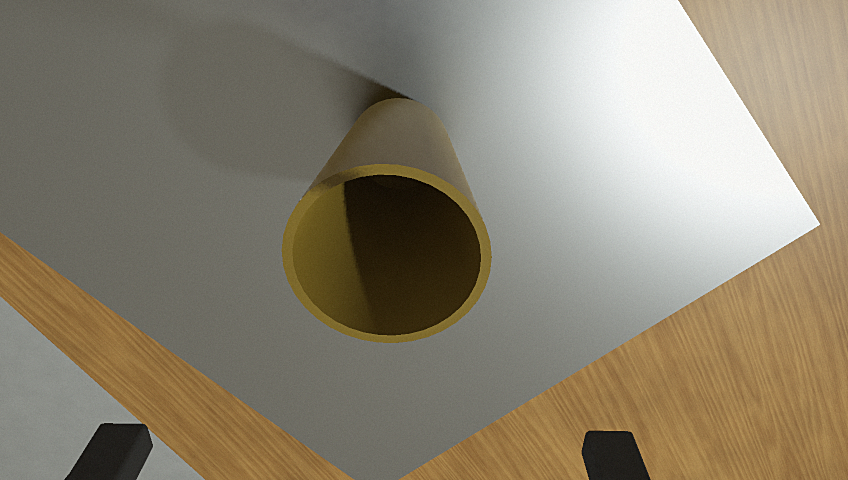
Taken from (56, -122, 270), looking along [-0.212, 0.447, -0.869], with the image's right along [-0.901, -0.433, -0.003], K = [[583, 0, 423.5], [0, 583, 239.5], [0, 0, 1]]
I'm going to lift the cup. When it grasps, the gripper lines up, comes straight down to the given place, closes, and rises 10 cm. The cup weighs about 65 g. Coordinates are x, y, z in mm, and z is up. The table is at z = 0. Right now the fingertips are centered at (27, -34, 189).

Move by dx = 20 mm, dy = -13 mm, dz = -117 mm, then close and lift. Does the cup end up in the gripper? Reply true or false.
false
